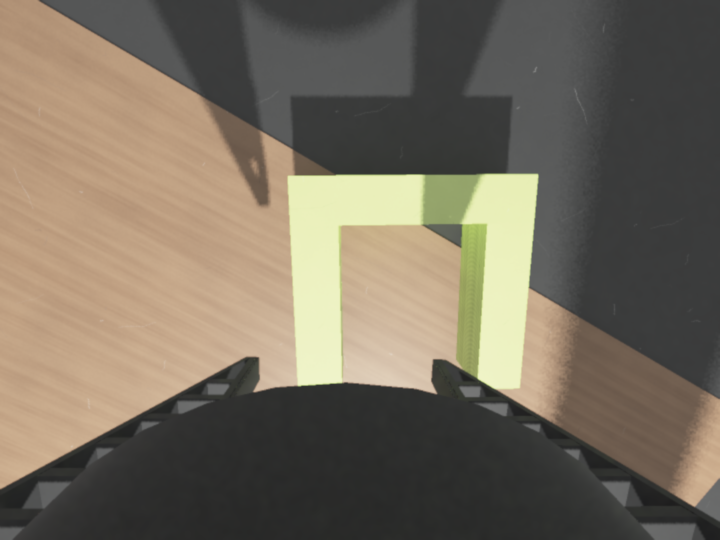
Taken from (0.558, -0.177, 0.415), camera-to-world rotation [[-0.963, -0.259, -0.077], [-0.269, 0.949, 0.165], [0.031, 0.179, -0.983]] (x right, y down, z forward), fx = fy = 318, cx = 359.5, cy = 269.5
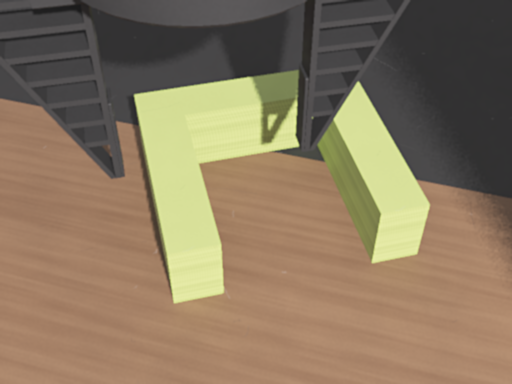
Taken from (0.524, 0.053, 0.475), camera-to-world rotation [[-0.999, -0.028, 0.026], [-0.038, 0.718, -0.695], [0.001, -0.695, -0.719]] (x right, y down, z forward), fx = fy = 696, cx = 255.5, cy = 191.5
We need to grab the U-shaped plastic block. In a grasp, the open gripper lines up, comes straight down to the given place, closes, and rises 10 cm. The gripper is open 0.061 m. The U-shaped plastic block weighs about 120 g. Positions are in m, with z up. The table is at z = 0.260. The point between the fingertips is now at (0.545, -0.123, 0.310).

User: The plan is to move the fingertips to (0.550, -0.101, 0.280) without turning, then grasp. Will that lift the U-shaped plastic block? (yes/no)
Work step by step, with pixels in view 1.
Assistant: Open fingertips: (256, 378) and (390, 379)
Their height above the table: 0.020 m
Way in: clear.
The fingers overlap it by 0.009 m from their tips.
Width at the pads: 0.018 m
Once gripped, the pads press on it head-on.
Weight: about 120 g
Center of mass: (406, 263), 0.065 m horizontally from the middle of where it's gripped
The pads can hold that.
Answer: yes

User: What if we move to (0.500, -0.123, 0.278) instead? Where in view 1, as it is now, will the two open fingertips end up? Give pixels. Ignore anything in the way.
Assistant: (376, 358) and (507, 360)

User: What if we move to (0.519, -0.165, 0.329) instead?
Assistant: (367, 289) and (581, 293)

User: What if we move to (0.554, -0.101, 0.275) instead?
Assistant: (251, 371) and (381, 372)
